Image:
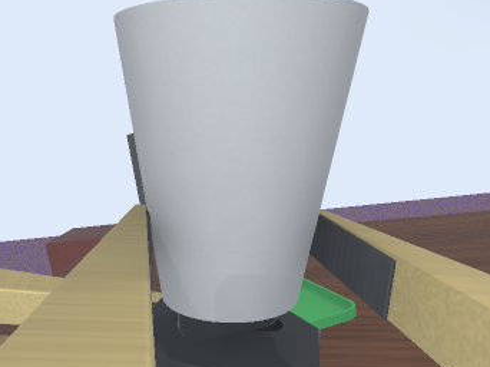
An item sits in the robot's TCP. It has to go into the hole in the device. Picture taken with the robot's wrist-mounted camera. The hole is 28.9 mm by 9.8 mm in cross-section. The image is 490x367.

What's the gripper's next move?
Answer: Tilt the item's back end 2° right, pivoting on its tip. Roll it 20° clockwise, as seen from its back end. Shift the item 4.2 mm farther from the camera. Then slide it straight in.
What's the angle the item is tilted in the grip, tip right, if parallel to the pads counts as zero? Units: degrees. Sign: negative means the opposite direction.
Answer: 2
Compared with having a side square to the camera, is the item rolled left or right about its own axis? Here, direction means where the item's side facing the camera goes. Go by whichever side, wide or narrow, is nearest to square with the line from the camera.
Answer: Right
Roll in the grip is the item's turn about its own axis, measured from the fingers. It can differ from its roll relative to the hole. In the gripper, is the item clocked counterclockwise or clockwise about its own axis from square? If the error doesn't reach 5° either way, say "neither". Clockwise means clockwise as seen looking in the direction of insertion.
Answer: Counterclockwise
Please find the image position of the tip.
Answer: (228, 324)
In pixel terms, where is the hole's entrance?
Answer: (229, 321)
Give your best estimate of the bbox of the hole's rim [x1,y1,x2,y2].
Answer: [177, 312, 282, 331]
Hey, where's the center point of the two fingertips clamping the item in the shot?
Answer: (227, 226)
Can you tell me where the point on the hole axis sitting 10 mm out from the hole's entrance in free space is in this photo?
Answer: (232, 287)
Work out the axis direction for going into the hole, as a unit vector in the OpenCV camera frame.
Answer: [-0.03, 0.98, 0.21]
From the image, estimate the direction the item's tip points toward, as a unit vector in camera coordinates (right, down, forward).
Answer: [0.01, 0.98, 0.21]
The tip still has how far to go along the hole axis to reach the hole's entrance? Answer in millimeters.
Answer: 1.0 mm
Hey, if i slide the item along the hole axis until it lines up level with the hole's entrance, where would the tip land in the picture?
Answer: (228, 328)
